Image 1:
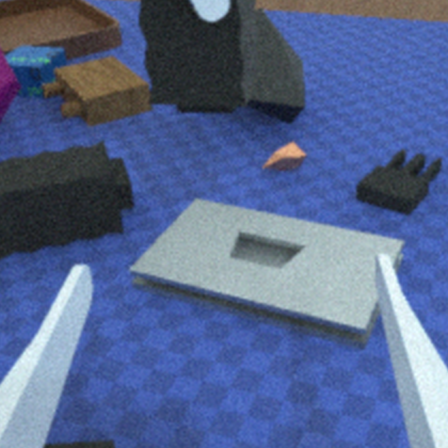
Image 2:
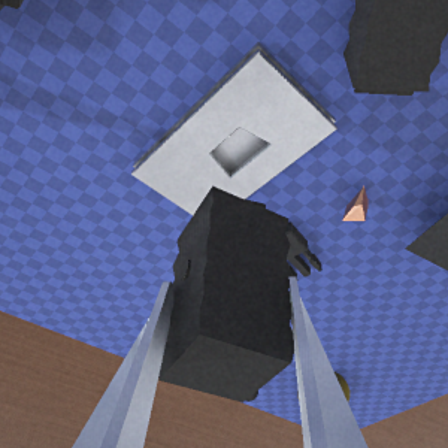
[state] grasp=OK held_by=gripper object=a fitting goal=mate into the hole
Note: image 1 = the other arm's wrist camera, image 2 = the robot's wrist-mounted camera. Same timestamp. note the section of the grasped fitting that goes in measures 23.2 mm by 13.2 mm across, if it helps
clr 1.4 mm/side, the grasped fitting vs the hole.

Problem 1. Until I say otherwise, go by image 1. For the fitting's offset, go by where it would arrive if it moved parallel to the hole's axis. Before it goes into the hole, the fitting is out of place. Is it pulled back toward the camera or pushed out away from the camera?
Pulled back
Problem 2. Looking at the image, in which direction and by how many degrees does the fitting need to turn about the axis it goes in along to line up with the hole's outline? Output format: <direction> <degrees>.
clockwise 15
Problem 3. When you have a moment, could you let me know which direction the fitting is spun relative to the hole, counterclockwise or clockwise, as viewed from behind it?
Counterclockwise
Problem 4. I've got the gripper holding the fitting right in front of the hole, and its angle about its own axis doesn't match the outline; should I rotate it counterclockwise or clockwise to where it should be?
Rotate it 15° clockwise.
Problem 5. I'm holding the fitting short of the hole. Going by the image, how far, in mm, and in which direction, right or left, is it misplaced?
14.8 mm, left
